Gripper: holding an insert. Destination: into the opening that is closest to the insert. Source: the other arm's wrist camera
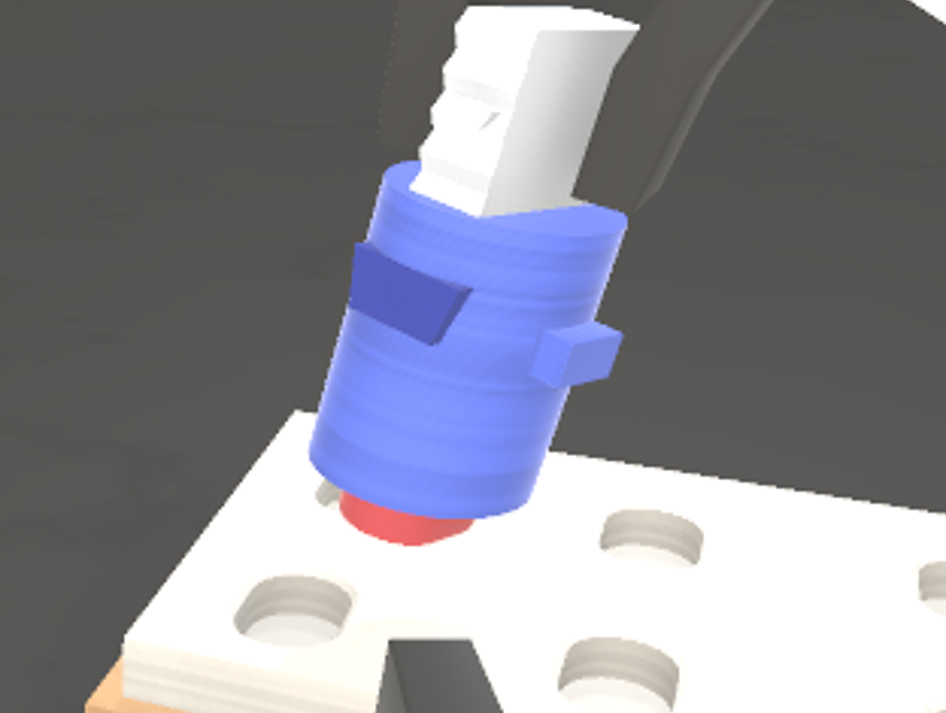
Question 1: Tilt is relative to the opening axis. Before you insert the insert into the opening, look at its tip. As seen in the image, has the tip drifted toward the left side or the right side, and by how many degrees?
The left side, 10 degrees
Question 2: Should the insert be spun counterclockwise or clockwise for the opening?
Counterclockwise
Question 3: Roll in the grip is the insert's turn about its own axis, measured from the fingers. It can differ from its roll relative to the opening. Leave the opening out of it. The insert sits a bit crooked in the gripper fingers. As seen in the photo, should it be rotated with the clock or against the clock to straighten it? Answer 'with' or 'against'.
against
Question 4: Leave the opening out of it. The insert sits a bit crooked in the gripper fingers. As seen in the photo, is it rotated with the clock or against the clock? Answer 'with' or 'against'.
with
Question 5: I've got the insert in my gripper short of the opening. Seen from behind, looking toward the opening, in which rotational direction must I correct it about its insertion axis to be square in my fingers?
Counter-clockwise
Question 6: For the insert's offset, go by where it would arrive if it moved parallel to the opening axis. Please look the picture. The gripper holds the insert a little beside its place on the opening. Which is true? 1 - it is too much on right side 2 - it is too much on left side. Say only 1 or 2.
1
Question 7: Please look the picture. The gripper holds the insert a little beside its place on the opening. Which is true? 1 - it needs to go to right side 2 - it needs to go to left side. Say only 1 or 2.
2
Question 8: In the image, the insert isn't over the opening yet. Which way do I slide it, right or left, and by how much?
Left, 15 mm
